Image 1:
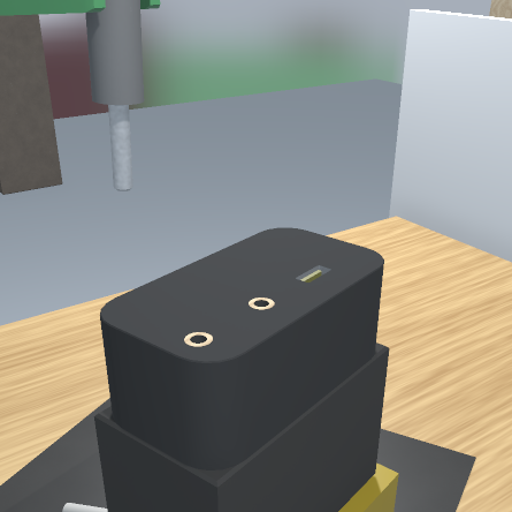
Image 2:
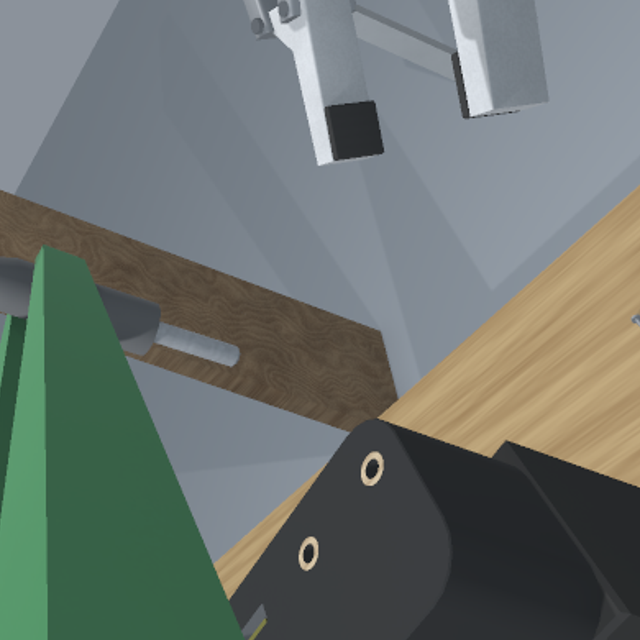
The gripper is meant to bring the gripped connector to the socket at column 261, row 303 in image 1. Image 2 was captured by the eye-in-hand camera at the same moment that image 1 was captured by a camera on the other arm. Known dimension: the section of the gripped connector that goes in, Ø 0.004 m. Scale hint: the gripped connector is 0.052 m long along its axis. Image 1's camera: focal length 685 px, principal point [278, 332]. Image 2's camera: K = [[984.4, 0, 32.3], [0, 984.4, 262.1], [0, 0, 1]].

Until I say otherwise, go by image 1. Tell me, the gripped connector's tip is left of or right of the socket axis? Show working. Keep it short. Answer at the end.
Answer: Tip at [123, 189], socket at [261, 303]
Gap along the axis ≈ 42.2 mm
Pushed straight in, it lands at [140, 360]
Its miss has a component of 122.8 px left
Scale that way ≈ 3.87 px/mm
Offset = 122.8 / 3.87 = 31.7 mm
Answer: left
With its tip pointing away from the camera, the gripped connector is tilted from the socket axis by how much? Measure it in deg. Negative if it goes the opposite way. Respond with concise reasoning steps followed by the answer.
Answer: If it were straight, the gripped connector would be seen about 72° from end-on
It's seen about 73° from end-on
Its rear end leans 73 - 72 = 1° away from the camera, so its tip points towards the camera
Answer: -1
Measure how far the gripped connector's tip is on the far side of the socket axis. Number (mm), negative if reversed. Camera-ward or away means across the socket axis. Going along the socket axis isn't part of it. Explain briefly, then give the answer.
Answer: Image 1: tip at [123, 189], socket at [261, 303]
Image 2: tip at [236, 357], socket at [308, 553]
Let g be the gap along the axis, d the offset away from image 1's camera, and s the offset to the right in image 1
s ≈ -31.8 mm
In image 1 it looks 23.7 mm out along the axis: 0.89 g + 0.46 d + 0.04 s = 23.7
In image 2 it looks -30.5 mm across the axis (down is positive): 0.99 d + 0.11 s = -30.5
Solving: g = 42.2 mm, d = -27.3 mm
Answer: -27.3
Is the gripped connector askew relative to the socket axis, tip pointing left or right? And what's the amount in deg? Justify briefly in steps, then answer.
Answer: Tip at [123, 189]
30 mm back along its center line: [114, 34]
If it were straight, that would be at [108, 34]
The difference has a component of 5.9 px right
At about 5.4 px/mm, that's 5.9 / 5.4 = 1.1 mm
Its rear end leans asin(1.1 / 30) = 2° that way, so its tip points left
Answer: 2° left
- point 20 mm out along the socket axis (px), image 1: [261, 236]
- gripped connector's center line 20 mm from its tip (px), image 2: [138, 326]
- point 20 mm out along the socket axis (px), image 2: [228, 528]
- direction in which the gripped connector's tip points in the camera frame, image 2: [0.93, 0.30, 0.19]
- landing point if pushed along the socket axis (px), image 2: [423, 423]
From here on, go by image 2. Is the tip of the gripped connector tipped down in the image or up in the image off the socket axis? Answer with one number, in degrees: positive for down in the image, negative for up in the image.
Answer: -1
